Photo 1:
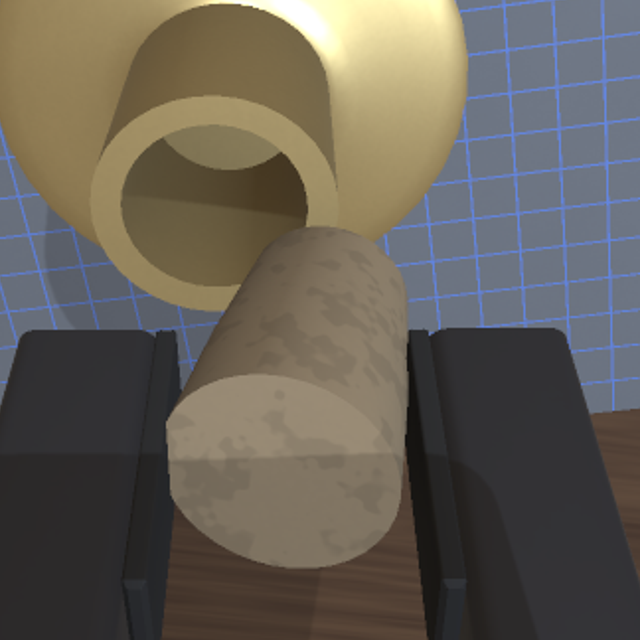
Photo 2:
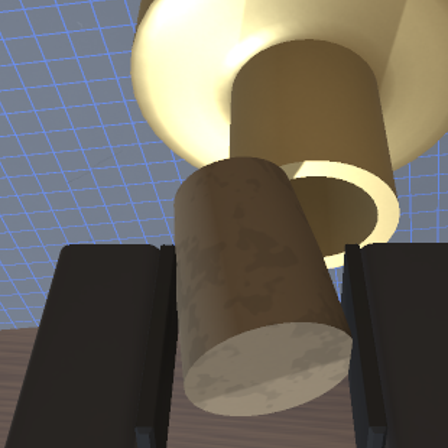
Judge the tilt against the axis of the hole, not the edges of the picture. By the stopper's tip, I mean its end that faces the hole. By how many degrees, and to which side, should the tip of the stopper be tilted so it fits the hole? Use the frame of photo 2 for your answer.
11° to the right

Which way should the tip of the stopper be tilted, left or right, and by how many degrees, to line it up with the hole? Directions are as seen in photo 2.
Right, 11 degrees

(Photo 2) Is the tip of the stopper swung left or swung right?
It's swung left.

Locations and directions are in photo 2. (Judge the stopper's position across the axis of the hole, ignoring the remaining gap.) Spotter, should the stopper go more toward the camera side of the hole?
No

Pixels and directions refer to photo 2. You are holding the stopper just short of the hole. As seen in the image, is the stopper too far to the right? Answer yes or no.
No

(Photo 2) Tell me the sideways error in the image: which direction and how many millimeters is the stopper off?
Left, 12.3 mm

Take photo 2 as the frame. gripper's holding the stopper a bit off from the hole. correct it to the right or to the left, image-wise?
to the right
